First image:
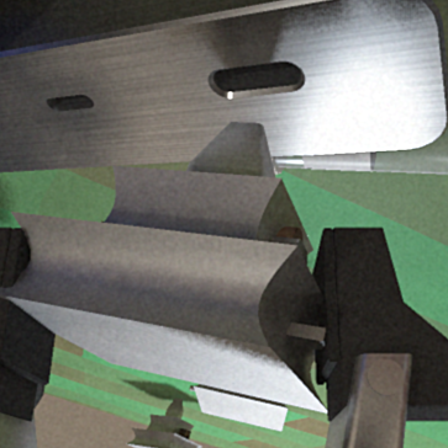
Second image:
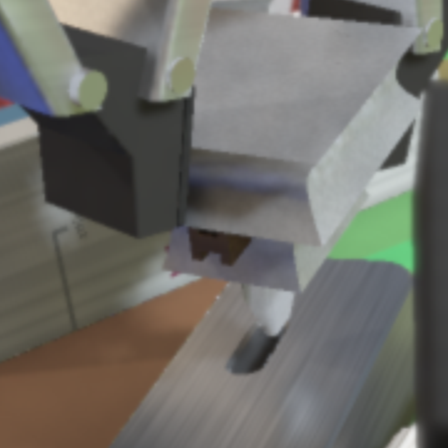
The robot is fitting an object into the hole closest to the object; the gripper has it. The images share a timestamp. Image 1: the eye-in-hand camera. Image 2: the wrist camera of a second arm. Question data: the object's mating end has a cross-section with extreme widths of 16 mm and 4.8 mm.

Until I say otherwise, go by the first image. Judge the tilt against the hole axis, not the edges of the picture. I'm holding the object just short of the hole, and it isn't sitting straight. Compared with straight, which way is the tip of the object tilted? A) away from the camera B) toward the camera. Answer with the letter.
B

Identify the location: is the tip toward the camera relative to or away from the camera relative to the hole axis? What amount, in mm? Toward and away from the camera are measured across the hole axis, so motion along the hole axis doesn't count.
away, 5 mm

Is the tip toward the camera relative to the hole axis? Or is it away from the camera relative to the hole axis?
away
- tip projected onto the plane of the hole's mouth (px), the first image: (253, 103)
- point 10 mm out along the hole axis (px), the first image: (241, 124)
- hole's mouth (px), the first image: (255, 80)
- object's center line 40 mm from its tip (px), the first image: (174, 339)
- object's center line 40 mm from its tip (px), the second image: (256, 95)
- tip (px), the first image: (246, 126)

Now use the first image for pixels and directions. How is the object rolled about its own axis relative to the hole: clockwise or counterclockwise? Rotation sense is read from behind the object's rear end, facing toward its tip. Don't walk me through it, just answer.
clockwise

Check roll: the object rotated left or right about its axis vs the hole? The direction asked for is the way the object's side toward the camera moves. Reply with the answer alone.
right
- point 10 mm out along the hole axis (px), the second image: (249, 290)
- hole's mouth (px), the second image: (257, 345)
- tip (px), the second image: (277, 324)
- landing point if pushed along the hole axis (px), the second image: (282, 354)
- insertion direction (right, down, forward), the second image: [0.11, 0.90, 0.43]

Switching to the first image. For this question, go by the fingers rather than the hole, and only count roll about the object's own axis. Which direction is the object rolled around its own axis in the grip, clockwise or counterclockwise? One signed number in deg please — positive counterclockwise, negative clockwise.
17
